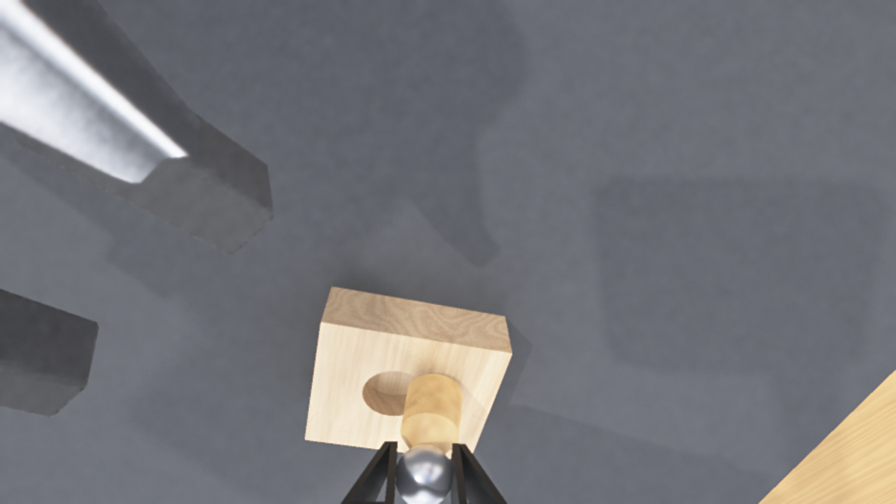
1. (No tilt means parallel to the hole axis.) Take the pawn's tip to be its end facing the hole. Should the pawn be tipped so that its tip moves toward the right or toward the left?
Its tip should move toward the left.

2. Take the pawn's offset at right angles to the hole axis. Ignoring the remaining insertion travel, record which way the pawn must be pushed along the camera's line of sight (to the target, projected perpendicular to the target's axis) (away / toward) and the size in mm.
Away, 1.8 mm

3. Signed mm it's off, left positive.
-10.2 mm
